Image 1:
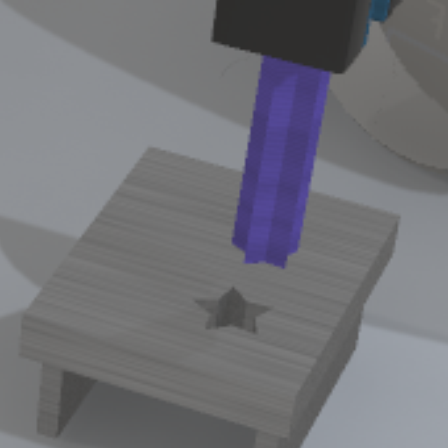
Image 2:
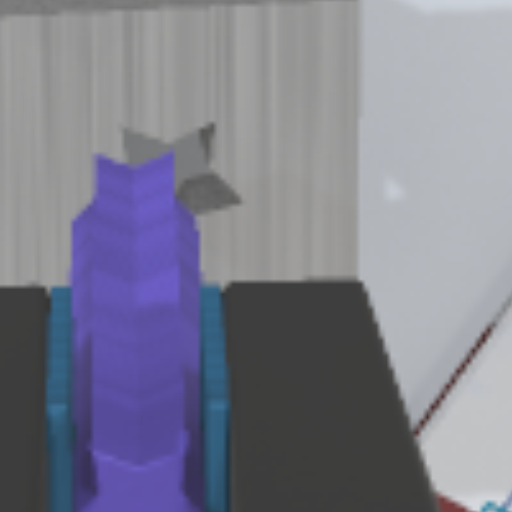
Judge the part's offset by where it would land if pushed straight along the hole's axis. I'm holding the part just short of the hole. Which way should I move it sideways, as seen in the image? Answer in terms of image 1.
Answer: Left.
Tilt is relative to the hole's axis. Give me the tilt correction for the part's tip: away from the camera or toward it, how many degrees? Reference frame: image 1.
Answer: Away from the camera, 6°
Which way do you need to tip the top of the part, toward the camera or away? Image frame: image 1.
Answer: toward
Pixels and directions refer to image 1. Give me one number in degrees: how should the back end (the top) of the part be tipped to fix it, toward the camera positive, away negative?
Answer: +6°
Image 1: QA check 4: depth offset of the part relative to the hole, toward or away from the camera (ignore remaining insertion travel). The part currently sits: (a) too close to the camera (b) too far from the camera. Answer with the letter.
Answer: b
